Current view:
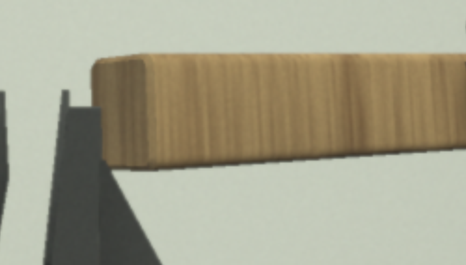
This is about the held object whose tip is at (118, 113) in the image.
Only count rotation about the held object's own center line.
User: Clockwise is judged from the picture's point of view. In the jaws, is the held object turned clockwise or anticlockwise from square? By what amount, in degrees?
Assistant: 10.9° clockwise
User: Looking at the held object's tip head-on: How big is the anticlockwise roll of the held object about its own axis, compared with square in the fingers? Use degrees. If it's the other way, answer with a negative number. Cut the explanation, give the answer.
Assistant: -10.9
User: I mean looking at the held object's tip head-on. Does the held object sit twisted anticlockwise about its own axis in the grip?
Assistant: no
